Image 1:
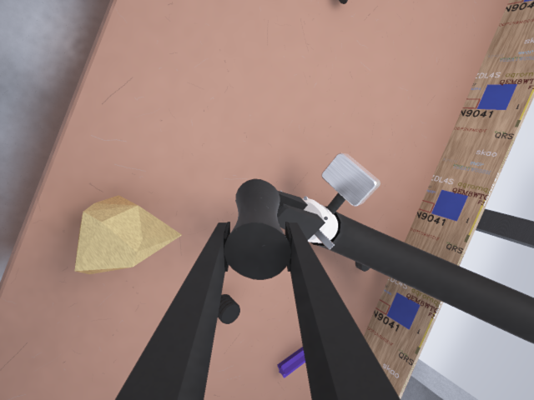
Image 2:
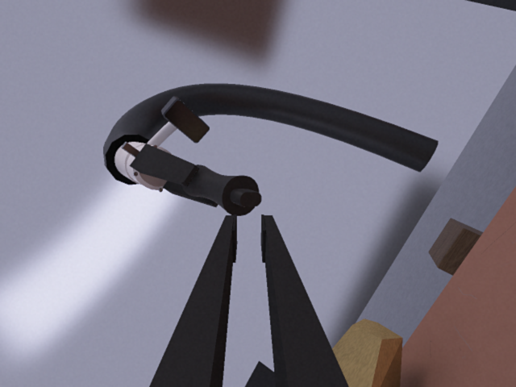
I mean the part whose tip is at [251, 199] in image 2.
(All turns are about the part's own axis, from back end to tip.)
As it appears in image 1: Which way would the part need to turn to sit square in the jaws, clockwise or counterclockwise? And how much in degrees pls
counterclockwise, 30°
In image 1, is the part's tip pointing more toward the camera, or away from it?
away
